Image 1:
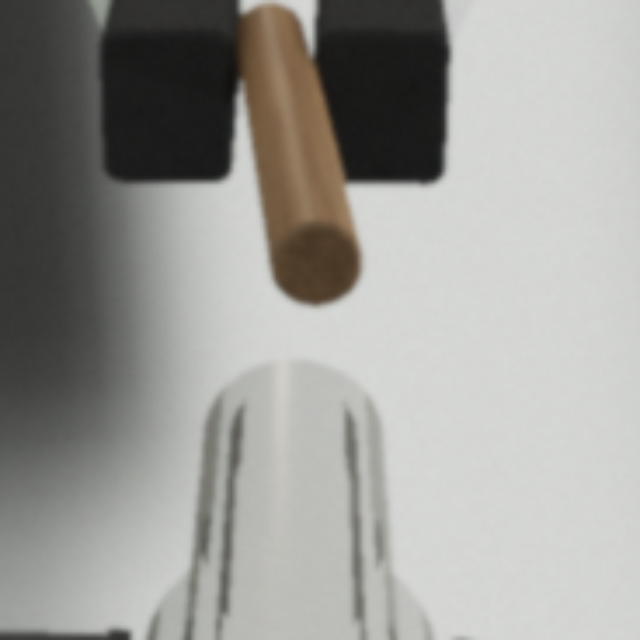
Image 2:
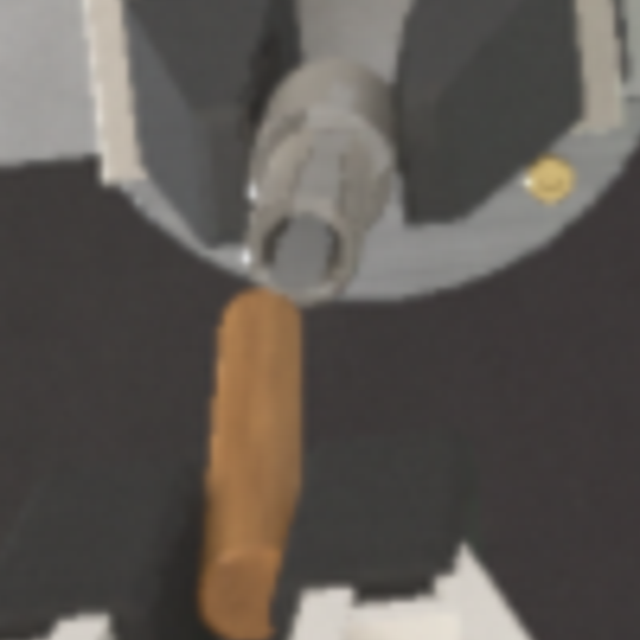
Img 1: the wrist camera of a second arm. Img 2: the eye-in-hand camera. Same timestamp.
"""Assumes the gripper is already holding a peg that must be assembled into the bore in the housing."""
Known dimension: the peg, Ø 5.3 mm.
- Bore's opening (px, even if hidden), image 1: [293, 436]
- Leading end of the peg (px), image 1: [317, 266]
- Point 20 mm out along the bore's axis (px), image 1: [295, 273]
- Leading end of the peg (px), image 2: [262, 326]
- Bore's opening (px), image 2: [302, 252]
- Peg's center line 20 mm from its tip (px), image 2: [257, 431]
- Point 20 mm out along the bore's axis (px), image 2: [279, 343]
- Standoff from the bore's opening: 18.8 mm
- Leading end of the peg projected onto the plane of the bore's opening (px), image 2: [285, 241]
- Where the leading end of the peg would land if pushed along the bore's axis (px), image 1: [318, 419]

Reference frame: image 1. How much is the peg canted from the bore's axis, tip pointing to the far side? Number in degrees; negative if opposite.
0

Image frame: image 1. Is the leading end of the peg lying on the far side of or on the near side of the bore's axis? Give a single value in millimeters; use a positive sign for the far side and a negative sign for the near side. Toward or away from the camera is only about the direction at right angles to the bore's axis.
-0.9

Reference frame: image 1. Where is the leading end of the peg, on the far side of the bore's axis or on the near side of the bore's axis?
Near side

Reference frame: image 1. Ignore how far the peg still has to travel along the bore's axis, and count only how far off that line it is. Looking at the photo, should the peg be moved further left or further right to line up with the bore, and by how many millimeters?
Further left, 1.2 mm

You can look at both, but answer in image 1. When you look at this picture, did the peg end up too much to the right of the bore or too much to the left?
right

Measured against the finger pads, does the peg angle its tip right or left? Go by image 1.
Right

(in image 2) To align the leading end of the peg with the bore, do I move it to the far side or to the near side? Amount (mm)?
0.5 mm to the far side
